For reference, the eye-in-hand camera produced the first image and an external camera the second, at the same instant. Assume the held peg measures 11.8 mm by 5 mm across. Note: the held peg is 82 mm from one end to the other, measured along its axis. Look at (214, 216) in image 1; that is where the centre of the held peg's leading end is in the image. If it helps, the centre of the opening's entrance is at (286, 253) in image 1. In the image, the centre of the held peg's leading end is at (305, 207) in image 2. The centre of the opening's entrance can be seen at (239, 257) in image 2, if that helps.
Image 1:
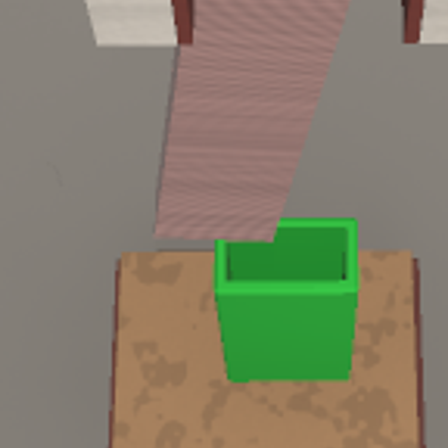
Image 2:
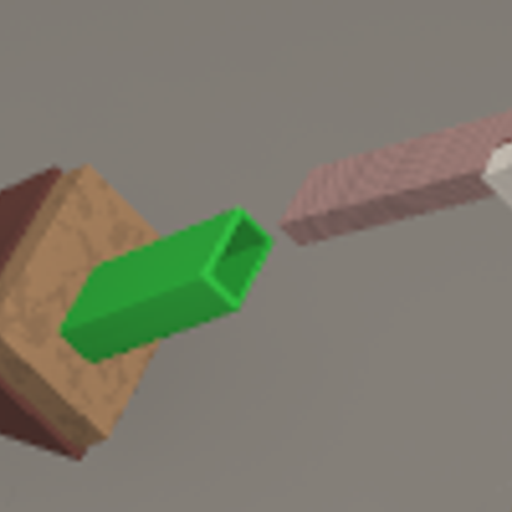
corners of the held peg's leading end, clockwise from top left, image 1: (155, 191), (272, 195), (272, 242), (154, 237)
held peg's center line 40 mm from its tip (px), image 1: (254, 37)
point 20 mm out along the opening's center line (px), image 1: (284, 185)
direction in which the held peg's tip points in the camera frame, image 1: [-0.13, 0.43, 0.89]
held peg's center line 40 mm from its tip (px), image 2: (482, 158)
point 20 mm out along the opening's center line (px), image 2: (328, 223)
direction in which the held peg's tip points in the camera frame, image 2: [-0.57, 0.19, 0.80]
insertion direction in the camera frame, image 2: [-0.62, 0.28, 0.73]
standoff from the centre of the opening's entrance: 10.8 mm
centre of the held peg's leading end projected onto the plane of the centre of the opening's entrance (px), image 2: (258, 226)
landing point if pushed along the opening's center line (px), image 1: (218, 252)
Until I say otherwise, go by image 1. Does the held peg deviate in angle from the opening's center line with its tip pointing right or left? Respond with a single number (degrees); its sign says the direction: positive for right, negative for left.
-7.3
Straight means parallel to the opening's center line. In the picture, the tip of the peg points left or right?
left
